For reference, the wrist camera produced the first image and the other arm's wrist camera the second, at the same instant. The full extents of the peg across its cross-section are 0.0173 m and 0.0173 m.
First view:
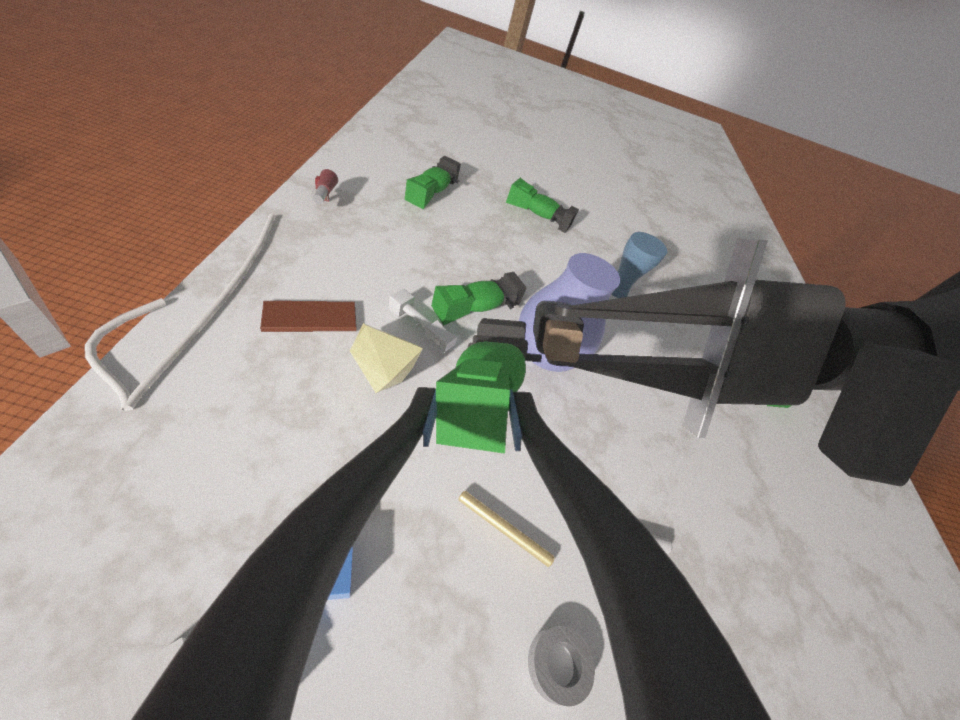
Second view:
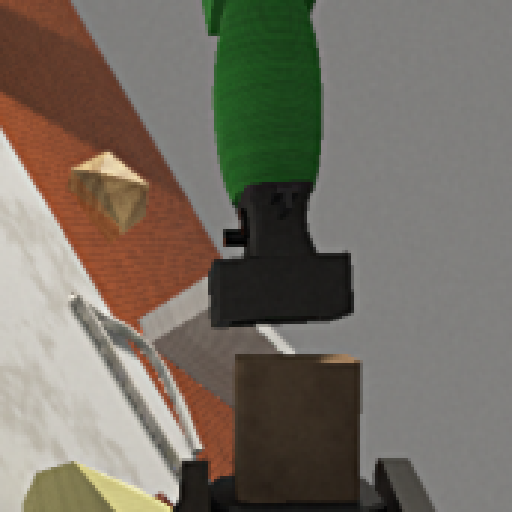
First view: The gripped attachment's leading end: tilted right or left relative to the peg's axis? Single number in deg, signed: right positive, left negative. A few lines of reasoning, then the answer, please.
Leading end at (502, 341)
50 mm back along its center line: (486, 380)
If it were straight, that would be at (499, 375)
The difference has a component of 13.7 px left
At about 2.48 px/mm, that's 13.7 / 2.48 = 5.5 mm
Its rear end leans asin(5.5 / 50) = 6° that way, so its leading end points right
Final answer: 6
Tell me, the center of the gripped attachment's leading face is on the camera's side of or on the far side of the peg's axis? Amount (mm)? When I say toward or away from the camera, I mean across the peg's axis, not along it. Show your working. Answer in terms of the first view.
The first view: leading end at (502, 341), peg at (563, 345)
The second view: leading end at (279, 321), peg at (295, 358)
Let g be the gap along the axis, d the offset away from the first view's camera, and s the offset to the right in the first view
s ≈ -30.7 mm
In the first view it looks -13.8 mm out along the axis: 0.31 g + 0.93 d + 0.22 s = -13.8
In the second view it looks 6.4 mm out along the axis: 1.0 g - 0.03 d - 0.07 s = 6.4
Solving: g = 4.0 mm, d = -8.9 mm
Final answer: 8.9 mm to the camera's side
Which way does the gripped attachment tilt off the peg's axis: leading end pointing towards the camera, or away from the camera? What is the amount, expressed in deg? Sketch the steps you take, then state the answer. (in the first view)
Leading end at (502, 341)
50 mm back along its center line: (486, 380)
If it were straight, that would be at (499, 375)
The difference has a component of 3.3 px away from the camera
At about 2.34 px/mm, that's 3.3 / 2.34 = 1.4 mm
Its rear end leans asin(1.4 / 50) = 2° that way, so its leading end points towards the camera
Final answer: 2 degrees towards
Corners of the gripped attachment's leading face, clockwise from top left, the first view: (481, 317), (526, 321), (523, 364), (479, 359)
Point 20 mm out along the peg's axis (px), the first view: (568, 357)
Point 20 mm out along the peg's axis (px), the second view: (296, 217)
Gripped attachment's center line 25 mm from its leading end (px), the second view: (270, 179)
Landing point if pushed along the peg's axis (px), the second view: (278, 345)
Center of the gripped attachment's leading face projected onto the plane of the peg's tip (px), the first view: (502, 338)
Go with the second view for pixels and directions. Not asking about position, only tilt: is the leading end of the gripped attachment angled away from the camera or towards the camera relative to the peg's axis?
Towards
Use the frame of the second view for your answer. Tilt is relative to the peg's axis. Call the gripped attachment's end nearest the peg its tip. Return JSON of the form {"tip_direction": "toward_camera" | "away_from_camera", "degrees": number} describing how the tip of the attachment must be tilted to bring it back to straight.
{"tip_direction": "away_from_camera", "degrees": 5}
